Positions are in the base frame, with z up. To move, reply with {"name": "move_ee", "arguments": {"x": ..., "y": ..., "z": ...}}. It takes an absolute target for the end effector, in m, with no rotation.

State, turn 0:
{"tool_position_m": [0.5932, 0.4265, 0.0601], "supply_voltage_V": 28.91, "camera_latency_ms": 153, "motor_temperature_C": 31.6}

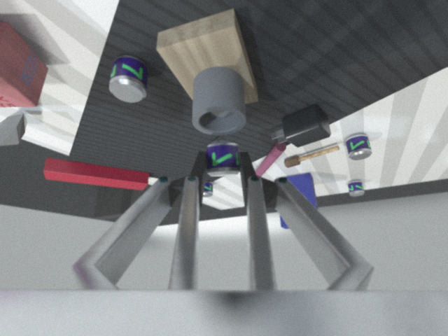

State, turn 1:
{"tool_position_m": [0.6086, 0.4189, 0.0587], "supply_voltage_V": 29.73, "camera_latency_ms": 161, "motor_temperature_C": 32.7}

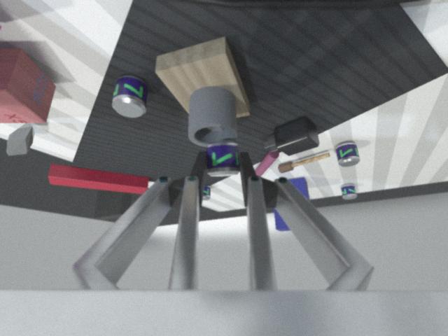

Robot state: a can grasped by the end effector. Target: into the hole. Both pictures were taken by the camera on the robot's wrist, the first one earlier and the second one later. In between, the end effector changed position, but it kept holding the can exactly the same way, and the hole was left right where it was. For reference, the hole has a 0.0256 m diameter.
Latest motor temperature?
32.7 C
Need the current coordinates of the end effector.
[0.6086, 0.4189, 0.0587]
